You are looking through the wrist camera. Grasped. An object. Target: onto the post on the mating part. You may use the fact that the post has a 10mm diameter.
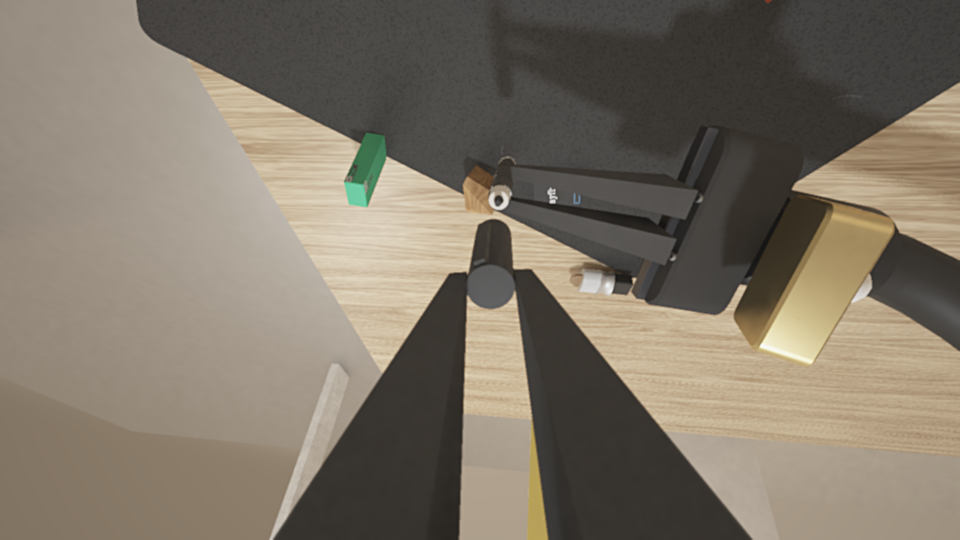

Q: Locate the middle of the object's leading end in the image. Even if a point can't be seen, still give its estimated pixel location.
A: (493, 235)

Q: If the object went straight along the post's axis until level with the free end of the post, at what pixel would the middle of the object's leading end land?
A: (497, 217)

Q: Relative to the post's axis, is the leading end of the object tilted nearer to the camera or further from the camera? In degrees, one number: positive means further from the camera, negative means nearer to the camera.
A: 1

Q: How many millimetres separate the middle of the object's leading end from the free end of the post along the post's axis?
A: 25 mm

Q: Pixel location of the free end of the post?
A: (497, 203)

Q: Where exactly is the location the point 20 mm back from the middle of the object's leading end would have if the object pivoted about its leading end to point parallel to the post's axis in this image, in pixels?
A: (489, 254)

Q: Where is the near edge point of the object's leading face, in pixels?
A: (497, 218)

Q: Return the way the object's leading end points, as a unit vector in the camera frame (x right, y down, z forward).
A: [0.05, -0.40, 0.92]

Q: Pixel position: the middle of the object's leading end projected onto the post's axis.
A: (493, 220)

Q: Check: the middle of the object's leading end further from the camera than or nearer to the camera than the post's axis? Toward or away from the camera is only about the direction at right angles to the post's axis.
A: Further

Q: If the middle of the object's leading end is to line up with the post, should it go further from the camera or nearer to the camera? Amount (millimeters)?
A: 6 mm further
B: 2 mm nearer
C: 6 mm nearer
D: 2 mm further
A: C

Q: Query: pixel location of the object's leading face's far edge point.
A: (489, 252)
